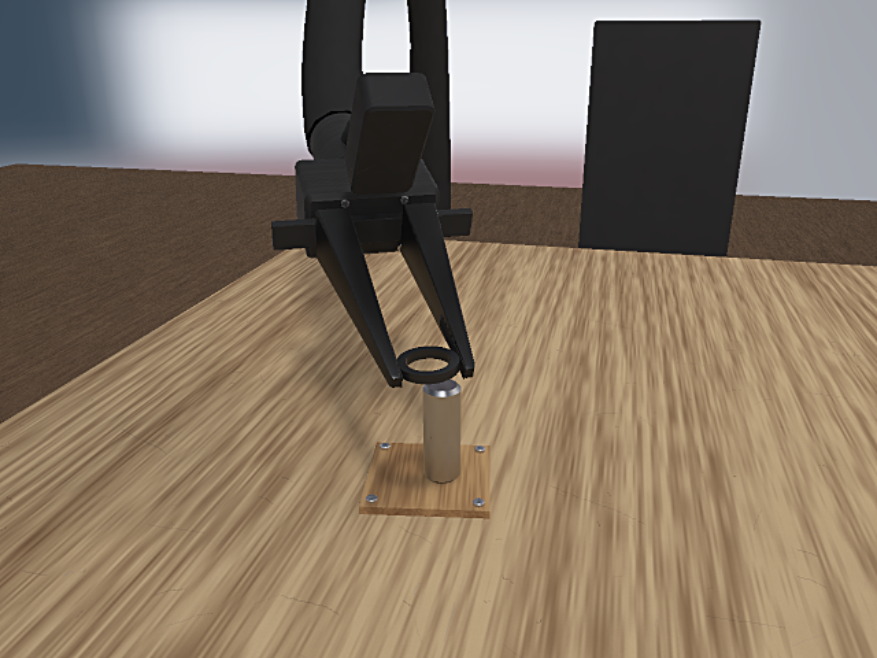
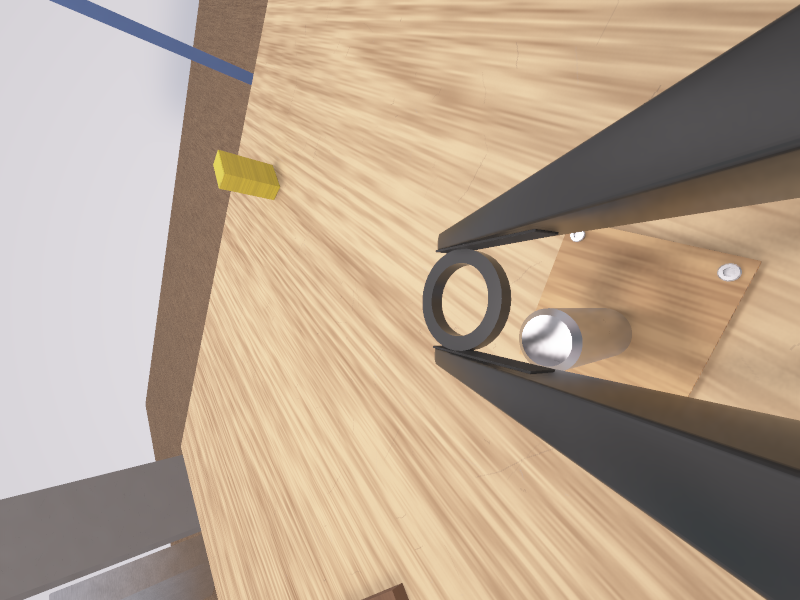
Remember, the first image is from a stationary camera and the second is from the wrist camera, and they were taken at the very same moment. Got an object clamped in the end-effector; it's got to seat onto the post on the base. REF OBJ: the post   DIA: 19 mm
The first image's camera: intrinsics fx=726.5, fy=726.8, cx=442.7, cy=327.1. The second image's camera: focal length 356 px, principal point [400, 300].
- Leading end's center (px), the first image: [428, 369]
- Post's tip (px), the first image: [441, 384]
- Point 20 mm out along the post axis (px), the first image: [441, 346]
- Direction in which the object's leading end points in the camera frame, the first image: [0.03, 0.90, 0.42]
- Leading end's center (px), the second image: [468, 300]
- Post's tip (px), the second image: [545, 340]
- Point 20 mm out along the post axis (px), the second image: [509, 345]
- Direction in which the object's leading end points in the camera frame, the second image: [0.76, 0.06, 0.64]
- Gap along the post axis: 1.67 cm
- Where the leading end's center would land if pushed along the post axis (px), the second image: [499, 301]
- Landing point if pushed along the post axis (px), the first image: [428, 401]

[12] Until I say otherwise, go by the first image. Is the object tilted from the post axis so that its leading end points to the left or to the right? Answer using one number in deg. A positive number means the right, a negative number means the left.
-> 2

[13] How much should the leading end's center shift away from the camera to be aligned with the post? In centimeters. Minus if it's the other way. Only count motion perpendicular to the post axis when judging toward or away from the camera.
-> 1.81

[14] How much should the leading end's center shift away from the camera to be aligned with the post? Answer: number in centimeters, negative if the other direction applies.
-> 1.81
